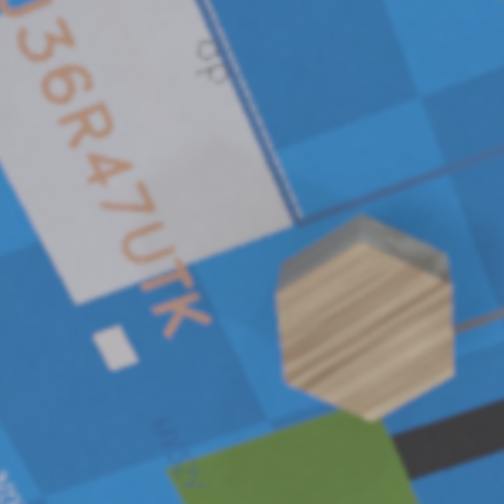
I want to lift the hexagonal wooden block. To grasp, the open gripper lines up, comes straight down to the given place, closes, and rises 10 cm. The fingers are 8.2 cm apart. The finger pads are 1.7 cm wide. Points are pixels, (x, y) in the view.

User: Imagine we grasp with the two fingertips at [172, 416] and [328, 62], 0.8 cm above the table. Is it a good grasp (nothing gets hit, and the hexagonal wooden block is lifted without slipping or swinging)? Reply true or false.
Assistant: false
